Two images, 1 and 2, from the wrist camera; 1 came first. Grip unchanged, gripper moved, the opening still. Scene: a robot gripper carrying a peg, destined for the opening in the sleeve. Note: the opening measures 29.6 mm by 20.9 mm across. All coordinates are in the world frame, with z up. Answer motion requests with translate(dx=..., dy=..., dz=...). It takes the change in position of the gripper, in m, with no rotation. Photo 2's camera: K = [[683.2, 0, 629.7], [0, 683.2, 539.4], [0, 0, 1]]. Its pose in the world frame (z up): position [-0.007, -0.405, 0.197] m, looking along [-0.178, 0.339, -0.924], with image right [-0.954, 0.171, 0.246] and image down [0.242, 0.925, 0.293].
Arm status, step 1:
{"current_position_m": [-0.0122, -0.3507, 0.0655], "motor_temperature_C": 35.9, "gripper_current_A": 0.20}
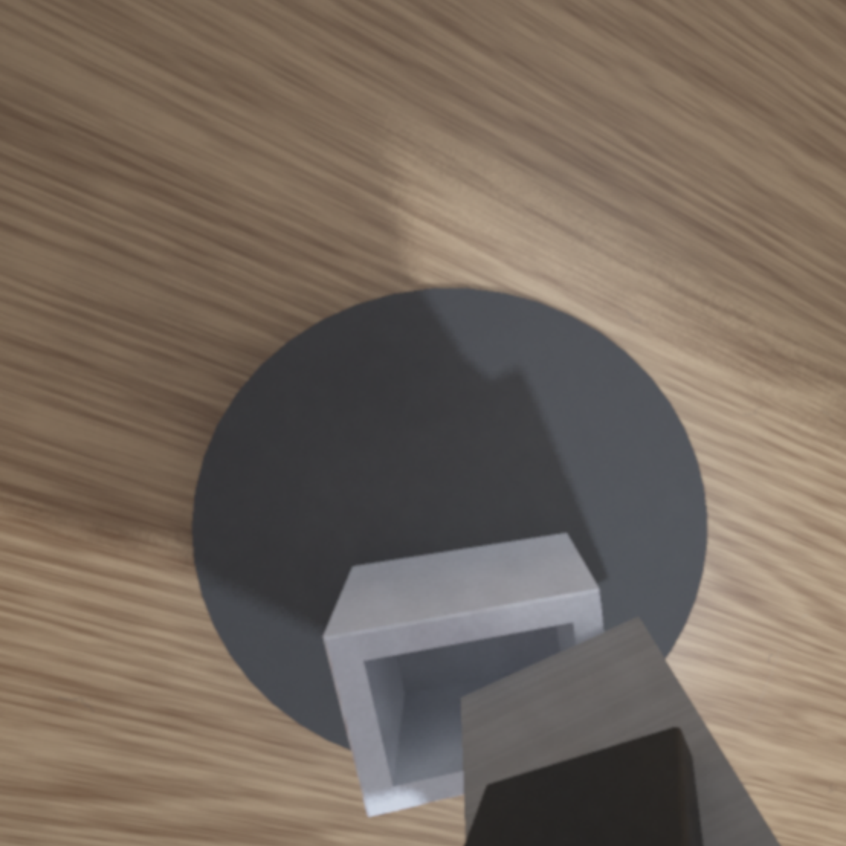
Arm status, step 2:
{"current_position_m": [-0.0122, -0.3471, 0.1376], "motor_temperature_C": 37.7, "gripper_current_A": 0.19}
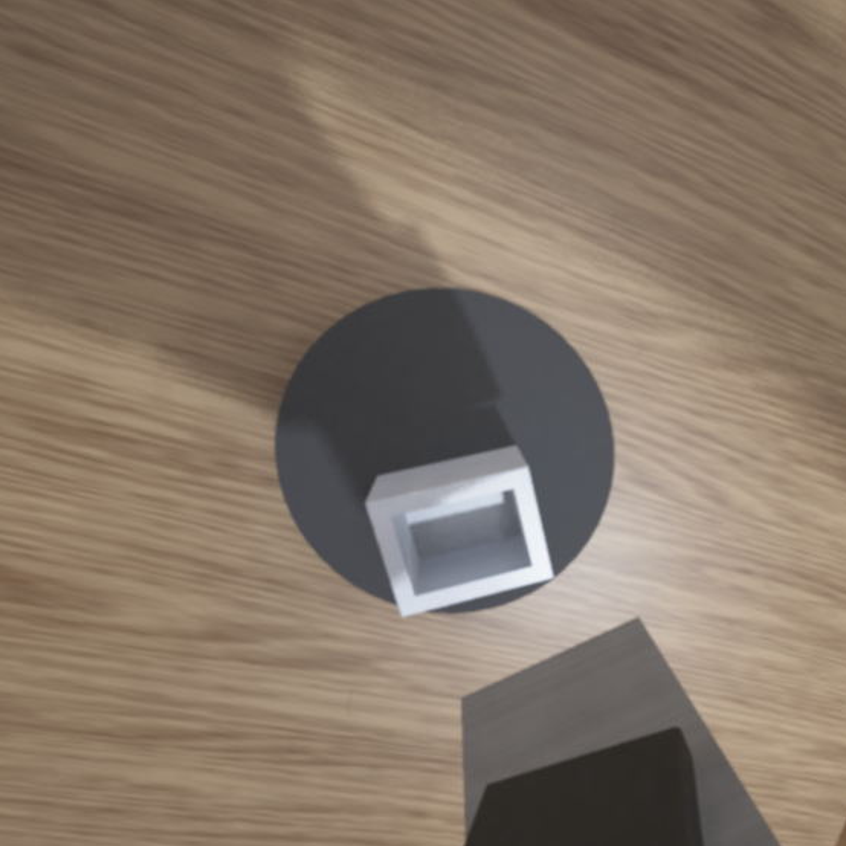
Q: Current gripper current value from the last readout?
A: 0.19 A
